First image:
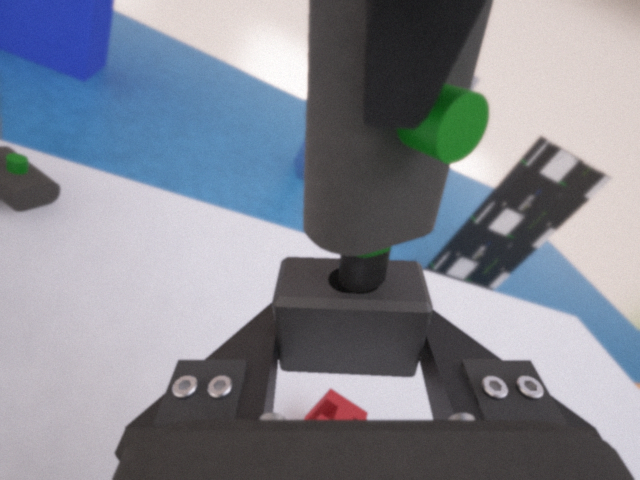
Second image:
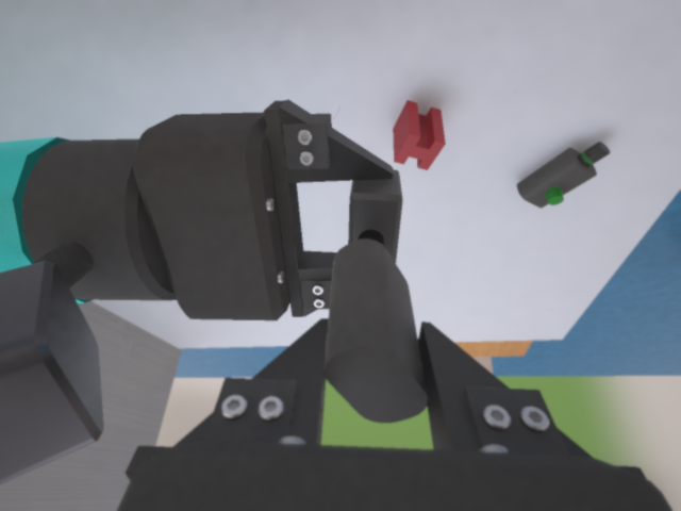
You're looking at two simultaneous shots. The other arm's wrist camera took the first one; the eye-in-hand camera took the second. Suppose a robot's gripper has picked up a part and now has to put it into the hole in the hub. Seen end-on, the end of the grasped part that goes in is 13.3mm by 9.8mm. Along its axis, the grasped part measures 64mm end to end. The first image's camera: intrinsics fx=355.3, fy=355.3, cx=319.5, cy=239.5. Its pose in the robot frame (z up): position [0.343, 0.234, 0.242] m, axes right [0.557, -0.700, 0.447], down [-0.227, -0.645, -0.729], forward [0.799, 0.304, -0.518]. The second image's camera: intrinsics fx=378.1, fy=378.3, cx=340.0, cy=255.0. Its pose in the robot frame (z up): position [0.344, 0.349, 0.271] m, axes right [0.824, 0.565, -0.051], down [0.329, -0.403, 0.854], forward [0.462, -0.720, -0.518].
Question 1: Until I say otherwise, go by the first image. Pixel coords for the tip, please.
[361, 278]

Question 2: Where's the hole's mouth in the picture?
[353, 279]

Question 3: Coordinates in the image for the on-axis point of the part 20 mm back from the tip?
[371, 212]

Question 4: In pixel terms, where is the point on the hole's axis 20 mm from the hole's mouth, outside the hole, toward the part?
[358, 216]

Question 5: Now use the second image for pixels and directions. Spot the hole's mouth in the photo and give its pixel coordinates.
[370, 245]

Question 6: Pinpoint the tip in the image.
[370, 250]

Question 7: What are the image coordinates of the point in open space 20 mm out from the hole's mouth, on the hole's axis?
[369, 273]

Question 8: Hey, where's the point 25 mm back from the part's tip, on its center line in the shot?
[372, 290]

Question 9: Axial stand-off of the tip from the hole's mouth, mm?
1 mm

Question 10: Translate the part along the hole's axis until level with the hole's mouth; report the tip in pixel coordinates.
[370, 249]

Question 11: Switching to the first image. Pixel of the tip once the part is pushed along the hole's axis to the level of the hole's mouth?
[361, 279]

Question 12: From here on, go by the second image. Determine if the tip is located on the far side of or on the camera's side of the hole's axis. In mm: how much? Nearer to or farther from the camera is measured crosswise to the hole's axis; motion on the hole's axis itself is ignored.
2 mm to the far side

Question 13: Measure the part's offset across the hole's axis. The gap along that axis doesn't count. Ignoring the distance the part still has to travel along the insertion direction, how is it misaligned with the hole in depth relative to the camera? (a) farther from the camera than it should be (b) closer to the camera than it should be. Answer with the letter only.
a

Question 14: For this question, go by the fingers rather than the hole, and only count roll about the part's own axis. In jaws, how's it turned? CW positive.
-32°

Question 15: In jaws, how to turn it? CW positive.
+32°

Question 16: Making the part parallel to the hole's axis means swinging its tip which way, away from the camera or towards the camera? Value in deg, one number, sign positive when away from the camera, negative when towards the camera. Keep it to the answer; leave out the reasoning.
3

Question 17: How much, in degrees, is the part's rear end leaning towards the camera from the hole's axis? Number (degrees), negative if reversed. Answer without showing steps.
-3

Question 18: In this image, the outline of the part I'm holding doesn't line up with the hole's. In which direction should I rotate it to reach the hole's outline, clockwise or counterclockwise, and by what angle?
Clockwise, 32°.

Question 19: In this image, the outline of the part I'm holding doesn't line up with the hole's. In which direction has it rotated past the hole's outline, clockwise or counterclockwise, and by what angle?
Counterclockwise, 32°.
